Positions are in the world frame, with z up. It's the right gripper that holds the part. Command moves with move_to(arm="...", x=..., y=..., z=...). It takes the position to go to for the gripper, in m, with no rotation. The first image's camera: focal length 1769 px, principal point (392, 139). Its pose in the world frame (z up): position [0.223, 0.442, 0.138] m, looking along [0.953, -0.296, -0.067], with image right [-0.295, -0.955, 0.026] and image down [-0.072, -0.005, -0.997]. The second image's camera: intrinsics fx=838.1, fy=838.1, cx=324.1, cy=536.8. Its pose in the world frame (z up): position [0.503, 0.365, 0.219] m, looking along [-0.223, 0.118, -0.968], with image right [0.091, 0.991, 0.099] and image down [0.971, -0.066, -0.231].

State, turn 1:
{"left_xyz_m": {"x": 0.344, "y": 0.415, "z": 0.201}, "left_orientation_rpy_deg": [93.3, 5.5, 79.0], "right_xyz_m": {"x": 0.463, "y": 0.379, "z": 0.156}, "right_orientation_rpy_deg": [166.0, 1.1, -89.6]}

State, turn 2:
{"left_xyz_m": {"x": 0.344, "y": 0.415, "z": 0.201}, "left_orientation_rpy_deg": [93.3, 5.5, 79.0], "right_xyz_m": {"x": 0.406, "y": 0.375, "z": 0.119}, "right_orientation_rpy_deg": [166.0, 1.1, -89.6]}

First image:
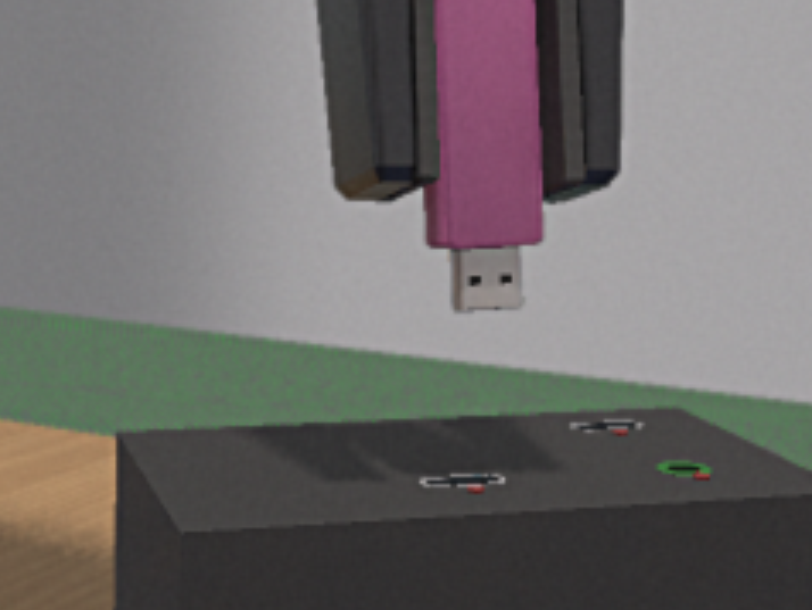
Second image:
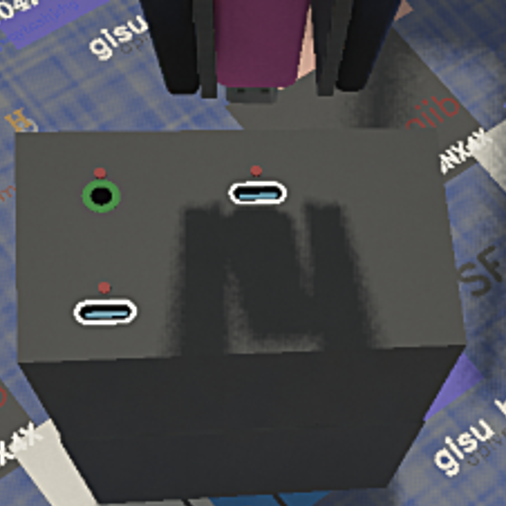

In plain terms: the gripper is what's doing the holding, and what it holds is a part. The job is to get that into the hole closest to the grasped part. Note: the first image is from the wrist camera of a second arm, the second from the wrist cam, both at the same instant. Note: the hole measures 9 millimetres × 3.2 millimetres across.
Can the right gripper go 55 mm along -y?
move_to(arm="right", x=0.406, y=0.320, z=0.119)
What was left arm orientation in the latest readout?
[93.3, 5.5, 79.0]
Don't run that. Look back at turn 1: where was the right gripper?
{"x": 0.463, "y": 0.379, "z": 0.156}
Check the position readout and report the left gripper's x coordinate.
0.344
